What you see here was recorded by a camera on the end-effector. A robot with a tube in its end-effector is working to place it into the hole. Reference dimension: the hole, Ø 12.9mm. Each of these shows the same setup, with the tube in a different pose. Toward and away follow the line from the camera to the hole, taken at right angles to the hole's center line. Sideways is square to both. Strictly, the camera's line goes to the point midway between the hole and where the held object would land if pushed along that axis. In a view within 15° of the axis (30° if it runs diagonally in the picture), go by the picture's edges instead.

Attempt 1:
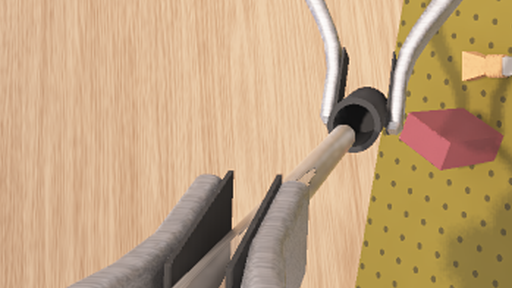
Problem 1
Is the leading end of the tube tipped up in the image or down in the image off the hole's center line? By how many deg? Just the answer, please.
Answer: 0°

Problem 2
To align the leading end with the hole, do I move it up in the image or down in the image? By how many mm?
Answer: 0.0 mm

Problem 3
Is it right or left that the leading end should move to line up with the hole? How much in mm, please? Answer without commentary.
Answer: 0.0 mm

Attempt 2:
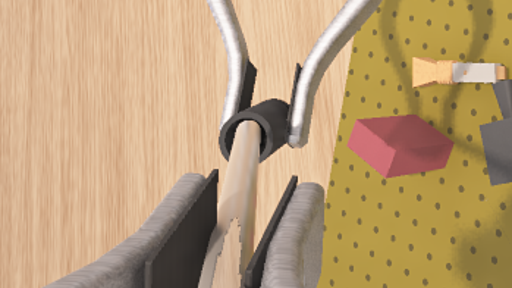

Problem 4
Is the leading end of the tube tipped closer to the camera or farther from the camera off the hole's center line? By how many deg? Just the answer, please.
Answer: 11° farther

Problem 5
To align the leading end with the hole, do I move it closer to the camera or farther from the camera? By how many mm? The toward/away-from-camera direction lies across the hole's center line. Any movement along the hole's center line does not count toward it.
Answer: 7.7 mm farther

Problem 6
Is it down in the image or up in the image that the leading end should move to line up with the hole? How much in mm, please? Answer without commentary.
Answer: 1.4 mm down

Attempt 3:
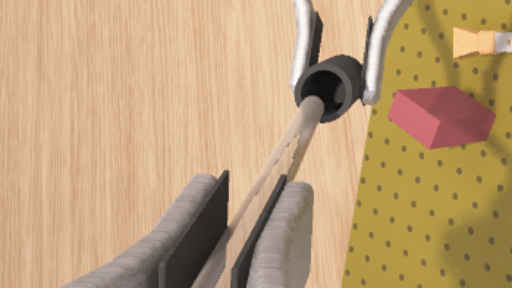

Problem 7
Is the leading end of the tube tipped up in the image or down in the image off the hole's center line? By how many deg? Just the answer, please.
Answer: 4° up

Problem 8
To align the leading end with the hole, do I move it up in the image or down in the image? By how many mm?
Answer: 3.9 mm up

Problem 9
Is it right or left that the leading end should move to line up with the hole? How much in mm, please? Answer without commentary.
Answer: 2.8 mm right
